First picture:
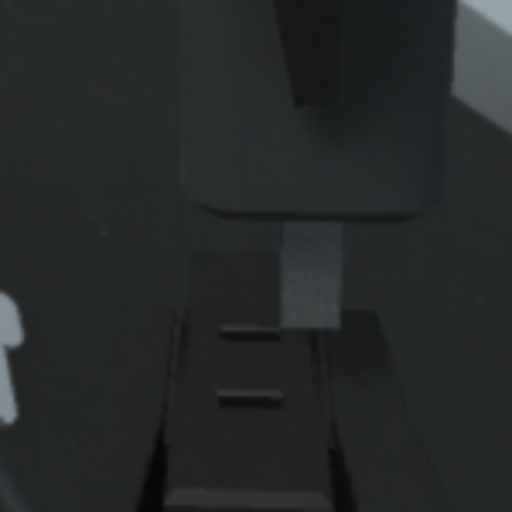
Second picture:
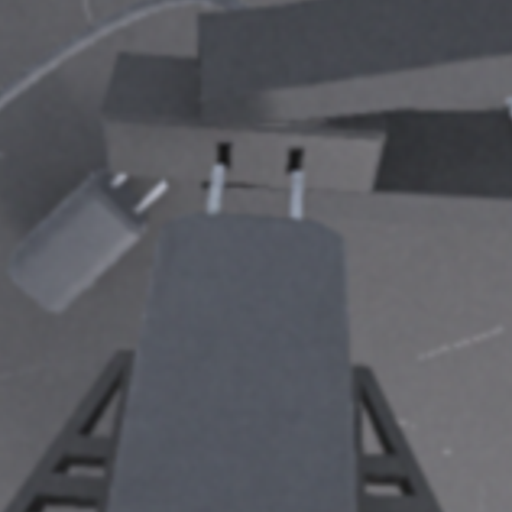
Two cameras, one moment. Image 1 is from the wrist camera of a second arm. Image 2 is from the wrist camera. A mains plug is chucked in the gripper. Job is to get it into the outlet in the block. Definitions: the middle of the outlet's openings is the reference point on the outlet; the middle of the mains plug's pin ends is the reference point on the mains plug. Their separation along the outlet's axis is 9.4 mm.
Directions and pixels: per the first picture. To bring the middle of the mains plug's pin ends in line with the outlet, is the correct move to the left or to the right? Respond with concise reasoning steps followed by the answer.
Leading end at (306,295), outlet at (250,365)
Gap along the axis ≈ 9.4 mm
Pushed straight in, it lands at (305,366)
Its miss has a component of 55.2 px to the right
Scale that way ≈ 8.5 px/mm
Offset = 55.2 / 8.5 = 6.5 mm
=> left
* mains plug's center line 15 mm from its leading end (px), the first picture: (309,176)
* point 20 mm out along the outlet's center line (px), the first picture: (251,210)
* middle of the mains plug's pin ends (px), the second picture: (257,178)
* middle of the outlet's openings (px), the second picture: (259,159)
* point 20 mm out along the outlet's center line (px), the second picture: (251,258)
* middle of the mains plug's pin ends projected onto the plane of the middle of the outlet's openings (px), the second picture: (260,135)

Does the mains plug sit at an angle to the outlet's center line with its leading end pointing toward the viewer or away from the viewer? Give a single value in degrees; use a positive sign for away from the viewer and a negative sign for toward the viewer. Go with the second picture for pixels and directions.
0
